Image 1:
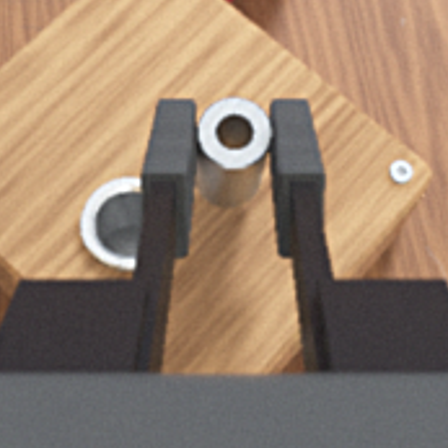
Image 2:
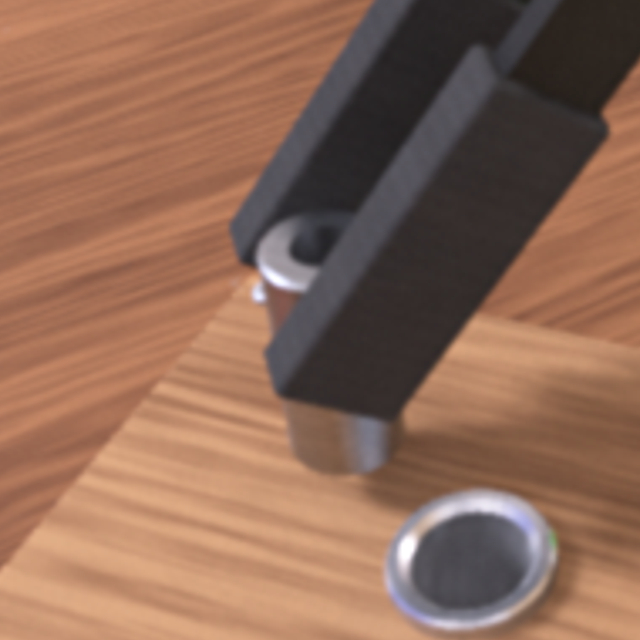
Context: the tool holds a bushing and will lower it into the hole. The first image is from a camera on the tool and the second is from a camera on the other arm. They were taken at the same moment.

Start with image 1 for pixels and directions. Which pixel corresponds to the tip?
(227, 175)

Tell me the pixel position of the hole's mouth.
(128, 221)

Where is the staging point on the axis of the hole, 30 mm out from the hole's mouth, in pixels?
(124, 159)

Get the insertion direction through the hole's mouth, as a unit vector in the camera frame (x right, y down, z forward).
[-0.06, 0.42, 0.90]

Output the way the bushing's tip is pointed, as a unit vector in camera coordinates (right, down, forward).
[-0.05, 0.35, 0.94]

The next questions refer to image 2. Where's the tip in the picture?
(347, 433)

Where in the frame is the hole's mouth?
(469, 553)

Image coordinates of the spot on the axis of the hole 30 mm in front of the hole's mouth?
(425, 328)

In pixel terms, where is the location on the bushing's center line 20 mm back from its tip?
(327, 286)

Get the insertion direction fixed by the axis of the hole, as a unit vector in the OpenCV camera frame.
[0.06, 0.78, 0.63]

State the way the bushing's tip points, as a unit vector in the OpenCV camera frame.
[-0.02, 0.78, 0.62]

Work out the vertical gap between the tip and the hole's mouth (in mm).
3.4 mm

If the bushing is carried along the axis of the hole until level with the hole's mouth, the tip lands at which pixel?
(353, 455)

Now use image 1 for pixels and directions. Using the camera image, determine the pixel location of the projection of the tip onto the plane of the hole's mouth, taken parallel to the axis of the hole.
(226, 182)

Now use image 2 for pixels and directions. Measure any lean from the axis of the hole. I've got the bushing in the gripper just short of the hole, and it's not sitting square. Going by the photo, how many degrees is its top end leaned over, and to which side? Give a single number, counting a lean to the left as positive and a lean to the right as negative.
-5°

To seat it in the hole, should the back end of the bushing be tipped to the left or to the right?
left

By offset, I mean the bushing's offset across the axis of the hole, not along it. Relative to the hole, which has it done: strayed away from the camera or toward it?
away

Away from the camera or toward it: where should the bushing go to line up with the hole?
Toward it

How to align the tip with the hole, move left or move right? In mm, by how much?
right, 9.1 mm

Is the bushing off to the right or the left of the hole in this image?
The left
